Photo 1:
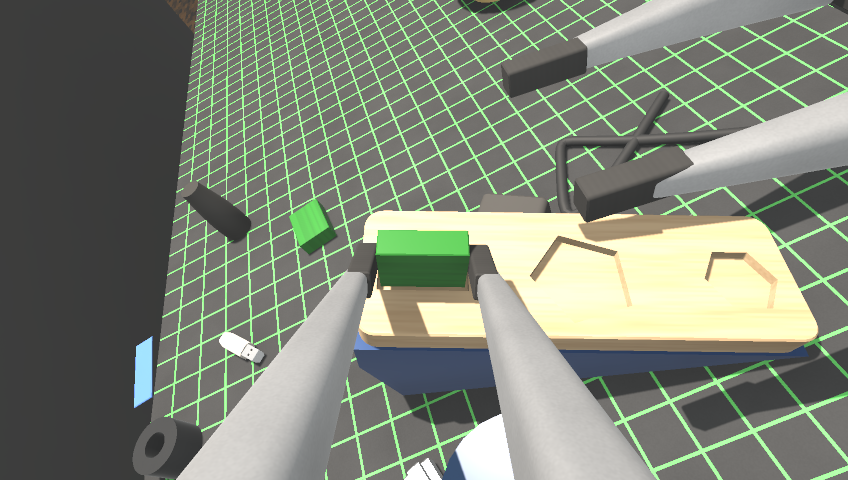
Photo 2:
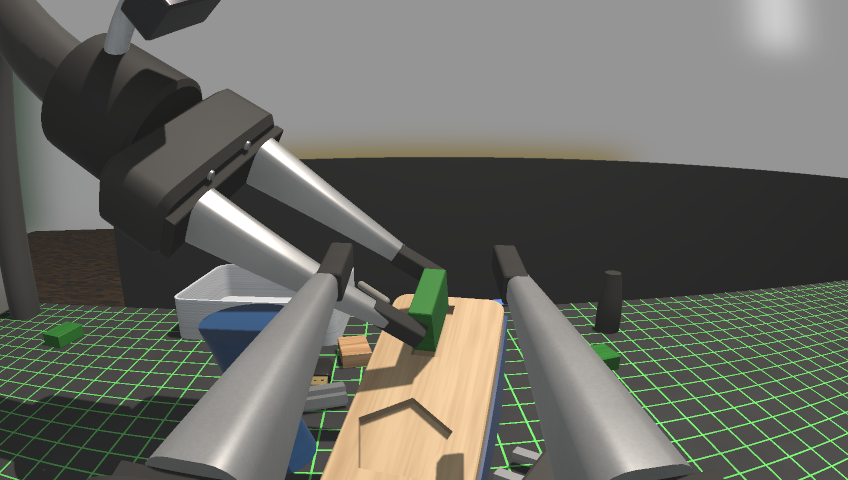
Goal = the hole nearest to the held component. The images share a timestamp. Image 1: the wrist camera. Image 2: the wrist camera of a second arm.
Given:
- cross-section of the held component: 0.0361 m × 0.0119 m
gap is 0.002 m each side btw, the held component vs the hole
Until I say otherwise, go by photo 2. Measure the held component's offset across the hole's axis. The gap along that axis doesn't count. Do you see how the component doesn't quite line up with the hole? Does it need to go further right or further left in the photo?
It needs to go further right.
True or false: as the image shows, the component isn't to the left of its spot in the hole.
False
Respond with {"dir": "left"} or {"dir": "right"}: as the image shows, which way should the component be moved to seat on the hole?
{"dir": "right"}
